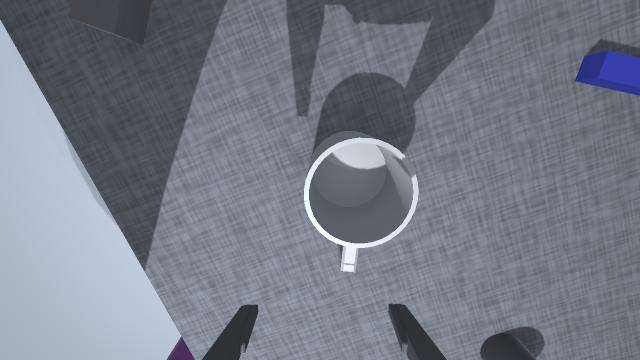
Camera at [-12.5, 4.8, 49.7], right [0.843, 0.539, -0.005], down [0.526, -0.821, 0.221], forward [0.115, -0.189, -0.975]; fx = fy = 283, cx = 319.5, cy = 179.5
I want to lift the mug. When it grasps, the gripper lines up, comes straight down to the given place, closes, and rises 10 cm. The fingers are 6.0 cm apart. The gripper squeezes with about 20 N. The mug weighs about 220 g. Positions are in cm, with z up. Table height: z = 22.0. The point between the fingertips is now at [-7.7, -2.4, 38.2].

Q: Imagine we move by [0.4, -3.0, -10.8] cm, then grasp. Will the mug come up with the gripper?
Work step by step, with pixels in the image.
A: Open fingertips: [272, 252] and [342, 252]
Their height above the table: 5.4 cm
Way in: a finger hits the mug at [344, 264].
Answer: No.

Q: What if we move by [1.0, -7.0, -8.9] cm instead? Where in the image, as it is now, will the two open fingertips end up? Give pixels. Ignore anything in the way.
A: [250, 305] and [323, 304]

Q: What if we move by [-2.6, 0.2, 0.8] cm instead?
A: [203, 287] and [345, 286]

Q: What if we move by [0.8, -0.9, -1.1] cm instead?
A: [268, 313] and [386, 313]

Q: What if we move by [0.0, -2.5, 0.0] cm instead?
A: [232, 346] and [357, 345]
